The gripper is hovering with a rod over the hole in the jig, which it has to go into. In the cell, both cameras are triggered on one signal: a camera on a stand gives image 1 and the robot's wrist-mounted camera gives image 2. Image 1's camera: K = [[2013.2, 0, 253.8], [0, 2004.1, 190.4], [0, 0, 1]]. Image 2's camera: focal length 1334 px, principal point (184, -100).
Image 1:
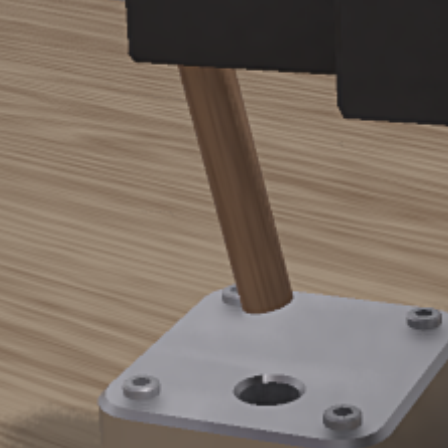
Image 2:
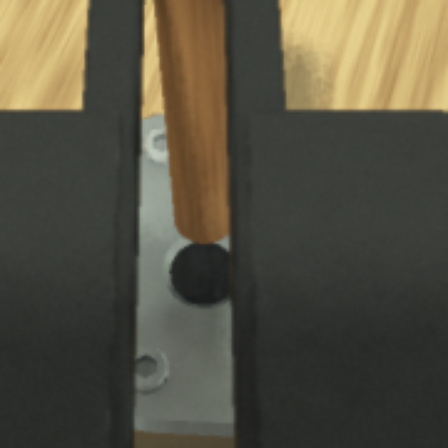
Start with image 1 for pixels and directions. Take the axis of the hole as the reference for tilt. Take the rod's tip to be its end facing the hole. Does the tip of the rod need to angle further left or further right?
Further left
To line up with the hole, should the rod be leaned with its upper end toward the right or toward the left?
Its upper end should be leaned toward the right.
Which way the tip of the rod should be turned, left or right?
It should be turned to the left.
